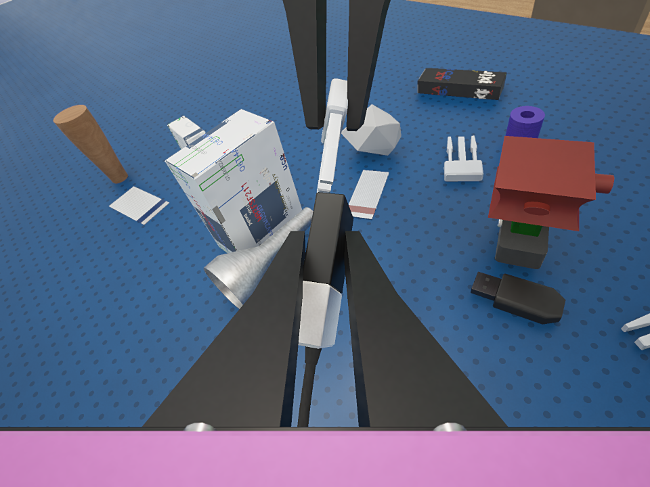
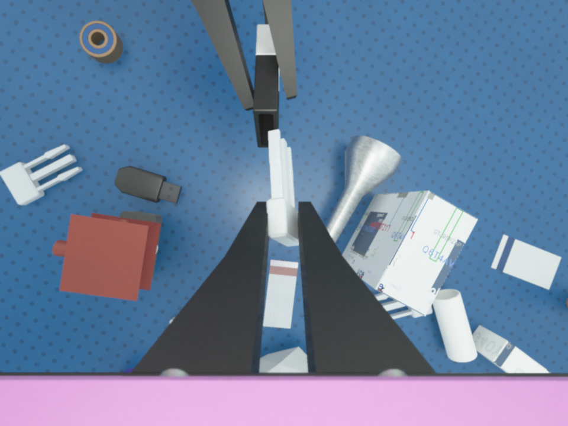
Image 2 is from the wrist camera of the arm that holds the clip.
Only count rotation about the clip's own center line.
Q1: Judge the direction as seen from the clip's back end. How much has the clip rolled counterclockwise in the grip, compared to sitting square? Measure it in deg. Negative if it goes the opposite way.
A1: 16.9
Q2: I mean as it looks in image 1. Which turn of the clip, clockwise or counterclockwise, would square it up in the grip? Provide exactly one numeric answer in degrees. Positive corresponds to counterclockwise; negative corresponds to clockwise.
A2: 16.9
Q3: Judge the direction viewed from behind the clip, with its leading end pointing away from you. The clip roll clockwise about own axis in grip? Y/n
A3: No
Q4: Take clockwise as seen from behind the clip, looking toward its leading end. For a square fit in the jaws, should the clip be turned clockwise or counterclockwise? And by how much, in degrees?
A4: 16.9° clockwise
